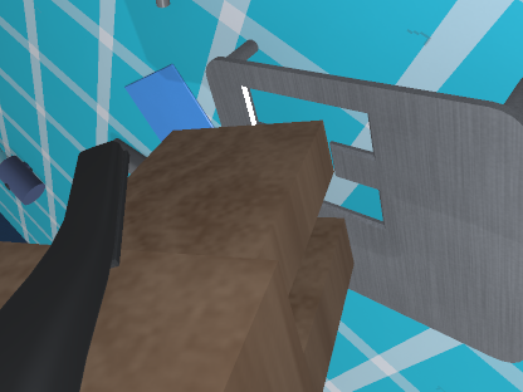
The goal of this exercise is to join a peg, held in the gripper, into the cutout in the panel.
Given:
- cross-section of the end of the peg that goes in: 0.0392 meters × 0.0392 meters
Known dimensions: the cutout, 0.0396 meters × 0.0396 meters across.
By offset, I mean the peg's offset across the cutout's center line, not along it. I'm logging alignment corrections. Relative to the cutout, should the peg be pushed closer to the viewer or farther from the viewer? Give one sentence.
It should be pushed farther from the viewer.
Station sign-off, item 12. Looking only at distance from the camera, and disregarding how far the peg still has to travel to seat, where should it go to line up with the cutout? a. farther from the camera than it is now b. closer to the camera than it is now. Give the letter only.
a
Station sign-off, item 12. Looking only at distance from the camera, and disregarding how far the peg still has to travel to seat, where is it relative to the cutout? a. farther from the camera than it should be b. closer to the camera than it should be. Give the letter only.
b
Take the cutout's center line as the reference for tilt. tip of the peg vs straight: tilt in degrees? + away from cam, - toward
+21°
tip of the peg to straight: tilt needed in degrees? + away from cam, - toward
-21°
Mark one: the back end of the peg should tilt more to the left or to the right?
left
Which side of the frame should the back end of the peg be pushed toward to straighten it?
Left
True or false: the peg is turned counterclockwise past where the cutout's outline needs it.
True
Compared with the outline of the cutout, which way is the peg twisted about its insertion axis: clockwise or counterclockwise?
It's twisted counterclockwise.
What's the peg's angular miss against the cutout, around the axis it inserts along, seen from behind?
6 degrees counterclockwise
